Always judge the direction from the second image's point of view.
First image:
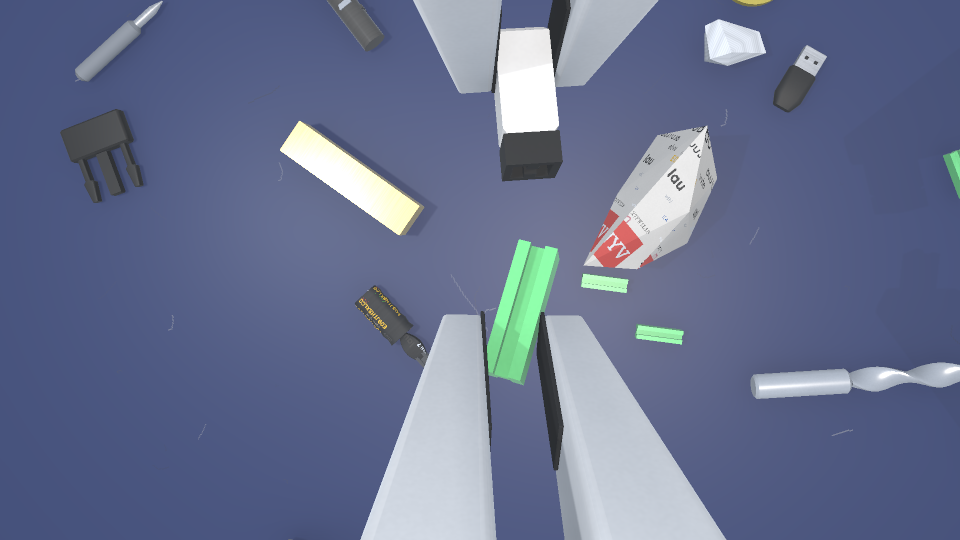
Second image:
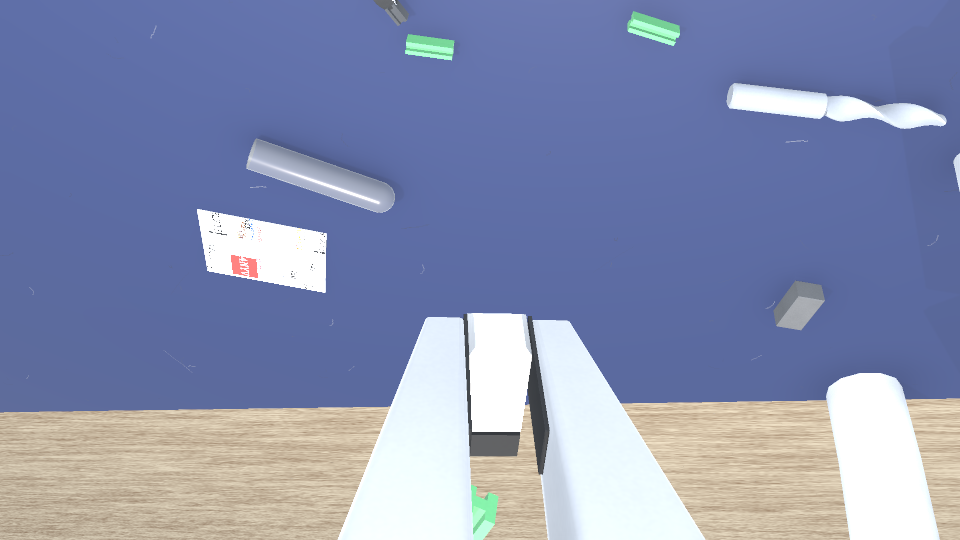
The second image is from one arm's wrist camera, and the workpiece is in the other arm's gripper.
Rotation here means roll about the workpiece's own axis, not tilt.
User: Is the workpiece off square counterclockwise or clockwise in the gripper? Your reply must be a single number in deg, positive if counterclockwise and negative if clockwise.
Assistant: -12

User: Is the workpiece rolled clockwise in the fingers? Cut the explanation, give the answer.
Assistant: yes

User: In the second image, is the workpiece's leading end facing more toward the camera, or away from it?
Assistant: toward
